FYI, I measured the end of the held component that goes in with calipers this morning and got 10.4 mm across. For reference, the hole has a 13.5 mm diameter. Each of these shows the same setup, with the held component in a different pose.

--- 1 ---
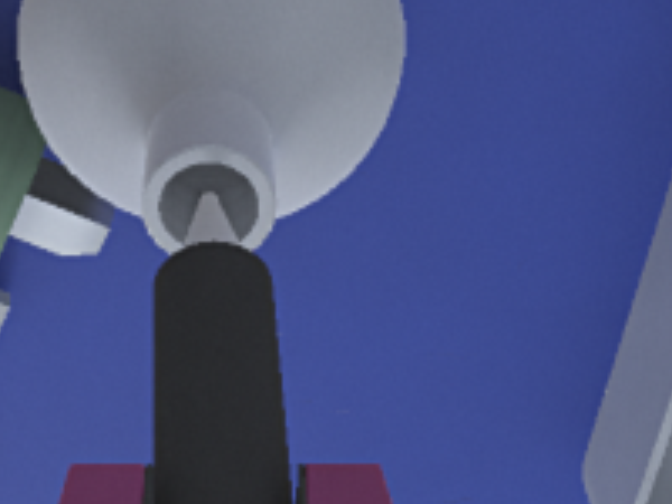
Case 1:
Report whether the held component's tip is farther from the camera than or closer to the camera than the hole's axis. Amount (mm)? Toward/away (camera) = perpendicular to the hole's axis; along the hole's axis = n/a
1.9 mm closer
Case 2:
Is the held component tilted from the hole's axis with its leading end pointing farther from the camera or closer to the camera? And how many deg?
9° closer
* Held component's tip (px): (208, 198)

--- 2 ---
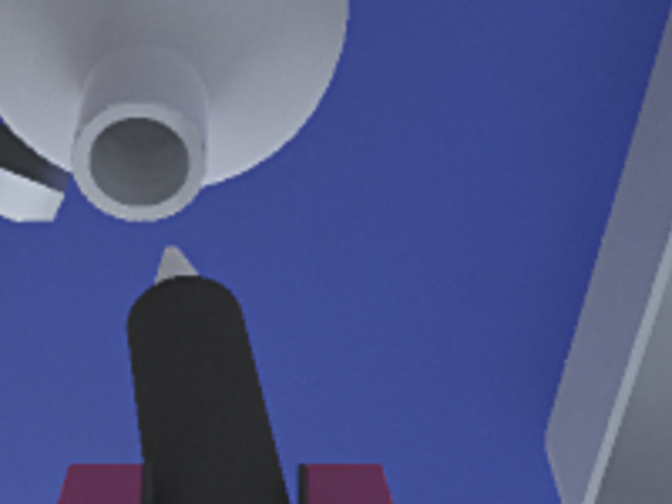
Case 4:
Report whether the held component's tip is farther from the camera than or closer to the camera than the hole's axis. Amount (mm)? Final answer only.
11.4 mm farther
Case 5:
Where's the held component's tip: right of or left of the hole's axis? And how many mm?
5.3 mm right
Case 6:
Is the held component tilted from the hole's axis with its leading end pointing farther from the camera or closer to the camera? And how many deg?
1° farther
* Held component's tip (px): (171, 252)

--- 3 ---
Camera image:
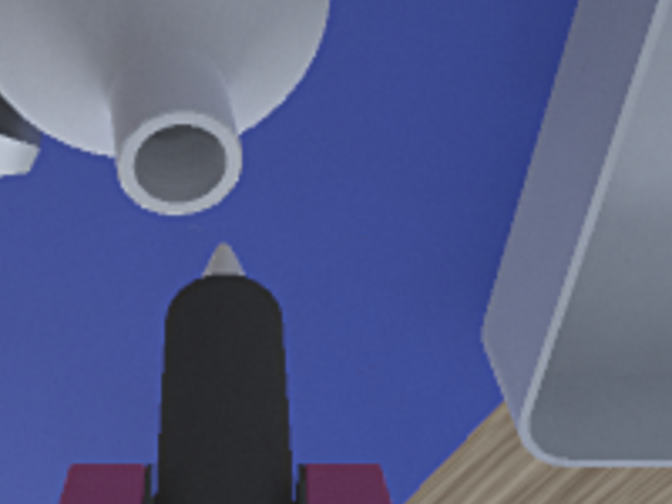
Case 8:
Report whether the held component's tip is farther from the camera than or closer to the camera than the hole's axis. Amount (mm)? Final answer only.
3.3 mm farther
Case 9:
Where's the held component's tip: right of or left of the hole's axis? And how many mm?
3.7 mm right
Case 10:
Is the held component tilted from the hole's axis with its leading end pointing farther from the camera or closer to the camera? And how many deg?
8° farther
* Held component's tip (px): (223, 250)

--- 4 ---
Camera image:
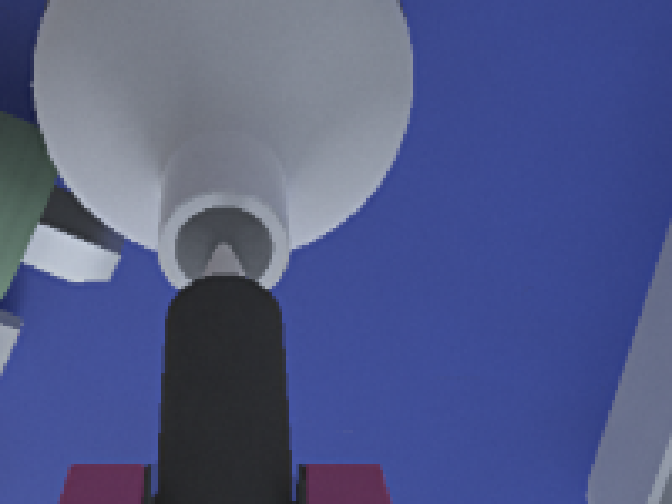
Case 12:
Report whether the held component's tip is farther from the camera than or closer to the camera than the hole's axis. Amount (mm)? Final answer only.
0.0 mm
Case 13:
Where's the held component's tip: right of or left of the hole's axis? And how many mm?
0.0 mm
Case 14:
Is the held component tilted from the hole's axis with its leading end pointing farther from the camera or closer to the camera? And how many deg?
0°
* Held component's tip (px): (223, 250)

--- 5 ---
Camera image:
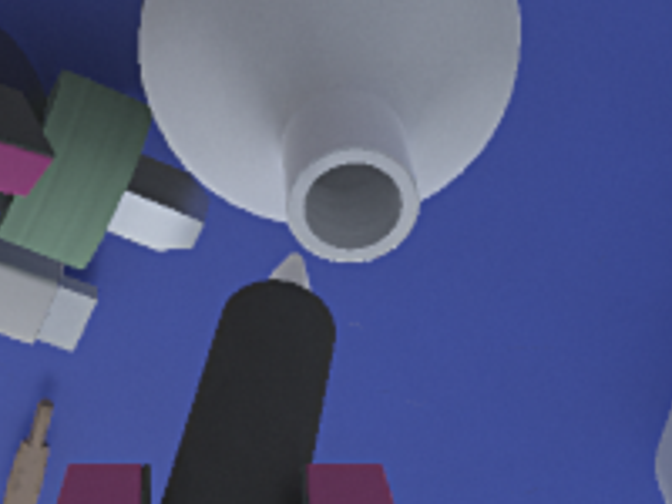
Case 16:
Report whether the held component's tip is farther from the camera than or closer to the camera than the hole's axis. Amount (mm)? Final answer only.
4.2 mm farther
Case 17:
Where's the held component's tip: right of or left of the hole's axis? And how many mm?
8.6 mm left
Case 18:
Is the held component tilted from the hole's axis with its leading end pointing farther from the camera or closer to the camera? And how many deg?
3° farther
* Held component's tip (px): (295, 259)

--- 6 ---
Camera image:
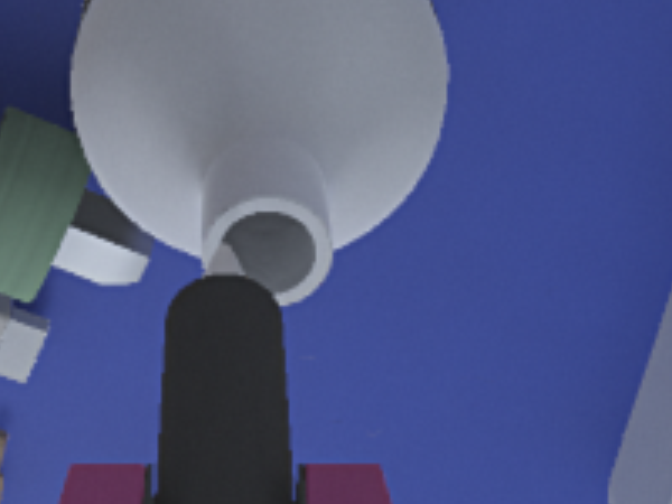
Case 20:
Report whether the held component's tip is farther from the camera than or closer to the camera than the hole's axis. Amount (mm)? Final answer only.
2.1 mm closer
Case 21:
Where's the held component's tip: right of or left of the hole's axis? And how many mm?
5.9 mm left
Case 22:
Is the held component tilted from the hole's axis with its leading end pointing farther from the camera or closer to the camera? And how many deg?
0°
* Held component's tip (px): (223, 250)

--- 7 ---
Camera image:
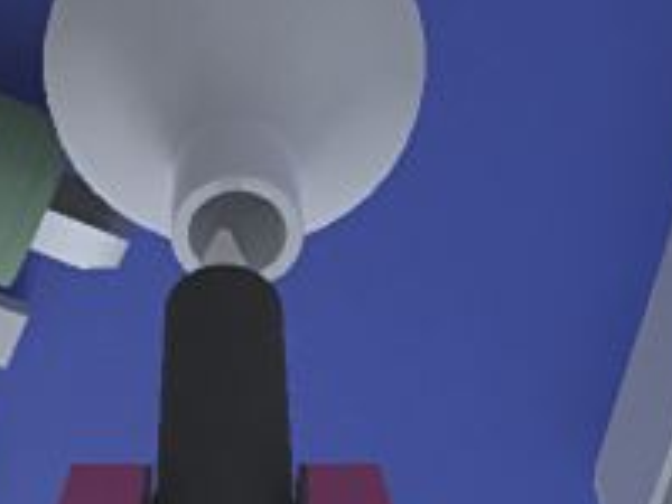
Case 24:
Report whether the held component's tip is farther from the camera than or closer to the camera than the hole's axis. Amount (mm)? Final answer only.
0.6 mm closer
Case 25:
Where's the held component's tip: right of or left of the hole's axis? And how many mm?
1.9 mm left
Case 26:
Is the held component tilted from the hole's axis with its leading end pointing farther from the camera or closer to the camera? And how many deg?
2° closer
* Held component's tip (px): (223, 235)

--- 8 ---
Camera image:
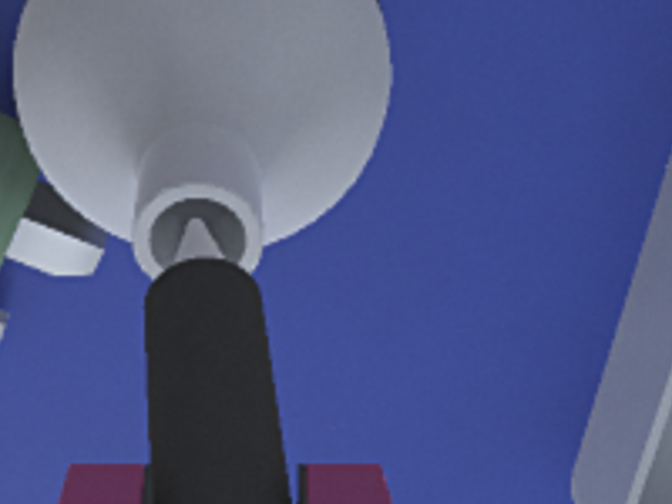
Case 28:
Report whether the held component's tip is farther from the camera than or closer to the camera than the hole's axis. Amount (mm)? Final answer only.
4.2 mm closer
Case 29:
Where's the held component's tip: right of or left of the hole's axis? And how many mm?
0.3 mm left
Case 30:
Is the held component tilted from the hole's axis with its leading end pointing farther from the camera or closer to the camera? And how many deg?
4° closer
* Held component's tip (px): (195, 224)
